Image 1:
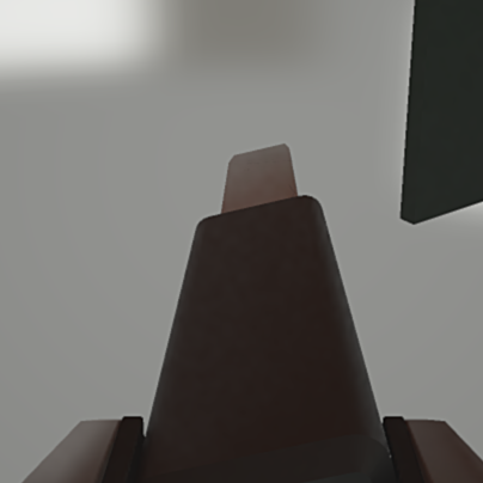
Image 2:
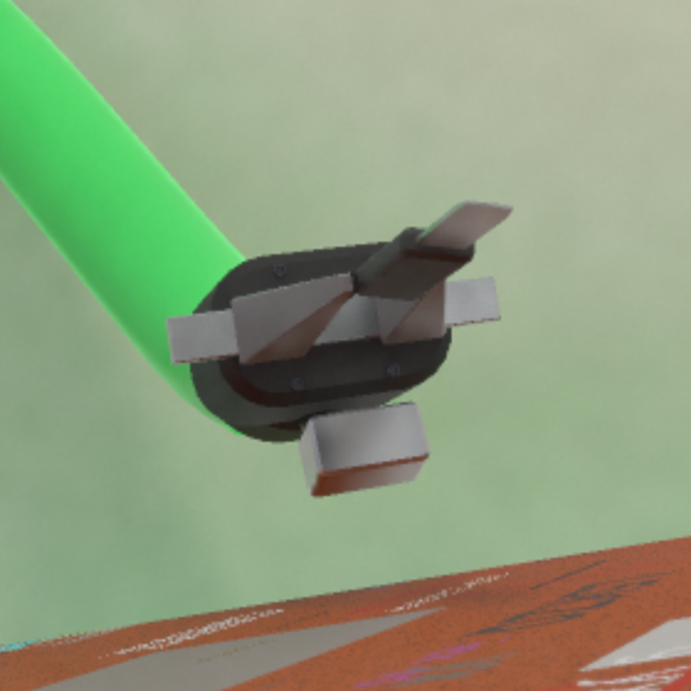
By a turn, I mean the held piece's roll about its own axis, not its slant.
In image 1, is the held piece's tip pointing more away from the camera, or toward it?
away

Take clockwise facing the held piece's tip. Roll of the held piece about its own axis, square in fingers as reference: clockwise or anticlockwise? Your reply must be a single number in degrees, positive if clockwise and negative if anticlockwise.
13

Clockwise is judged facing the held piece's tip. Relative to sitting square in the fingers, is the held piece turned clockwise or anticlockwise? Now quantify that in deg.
13 degrees clockwise

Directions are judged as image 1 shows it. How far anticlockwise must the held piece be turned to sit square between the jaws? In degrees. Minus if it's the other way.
-13
